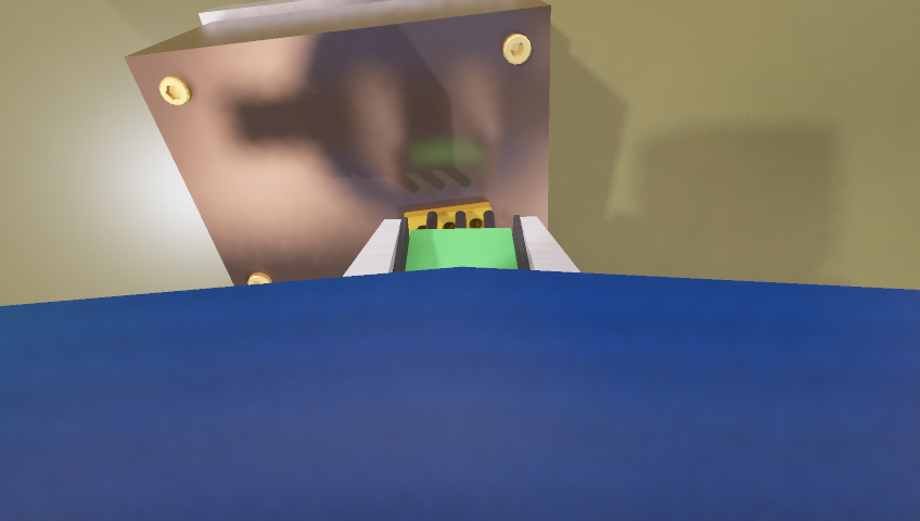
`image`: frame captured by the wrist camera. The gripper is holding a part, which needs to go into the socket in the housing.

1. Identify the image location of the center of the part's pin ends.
[460, 215]

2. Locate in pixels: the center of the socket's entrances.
[449, 228]

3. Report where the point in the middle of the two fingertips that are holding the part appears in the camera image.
[461, 244]

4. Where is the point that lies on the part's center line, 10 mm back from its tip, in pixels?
[461, 248]

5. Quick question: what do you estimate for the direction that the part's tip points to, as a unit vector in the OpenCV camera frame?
[-0.01, -0.62, 0.79]

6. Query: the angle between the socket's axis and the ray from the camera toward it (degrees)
30.9 degrees

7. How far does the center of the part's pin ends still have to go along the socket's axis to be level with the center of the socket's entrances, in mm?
2.8 mm

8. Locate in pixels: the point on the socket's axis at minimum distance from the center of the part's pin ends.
[450, 236]

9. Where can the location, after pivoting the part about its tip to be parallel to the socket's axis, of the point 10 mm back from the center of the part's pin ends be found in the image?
[466, 245]

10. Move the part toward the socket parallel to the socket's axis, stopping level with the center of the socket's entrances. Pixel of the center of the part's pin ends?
[459, 208]

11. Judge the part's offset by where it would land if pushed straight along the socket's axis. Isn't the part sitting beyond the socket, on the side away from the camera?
No

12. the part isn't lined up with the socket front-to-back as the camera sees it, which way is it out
forward, toward the camera

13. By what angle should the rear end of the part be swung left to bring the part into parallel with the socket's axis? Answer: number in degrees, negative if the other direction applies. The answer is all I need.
-5.0

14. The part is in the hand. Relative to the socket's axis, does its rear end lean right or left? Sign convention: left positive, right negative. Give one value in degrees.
5.0

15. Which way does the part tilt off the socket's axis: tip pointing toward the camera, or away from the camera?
toward

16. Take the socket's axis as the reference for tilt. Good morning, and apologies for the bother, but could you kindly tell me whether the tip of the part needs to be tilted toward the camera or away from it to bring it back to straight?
Away

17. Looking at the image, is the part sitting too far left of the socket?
No

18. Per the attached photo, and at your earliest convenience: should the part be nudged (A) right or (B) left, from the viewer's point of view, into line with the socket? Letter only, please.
B

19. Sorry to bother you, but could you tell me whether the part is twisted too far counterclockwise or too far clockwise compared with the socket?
Clockwise

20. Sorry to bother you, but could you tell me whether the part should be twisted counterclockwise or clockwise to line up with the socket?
Counterclockwise
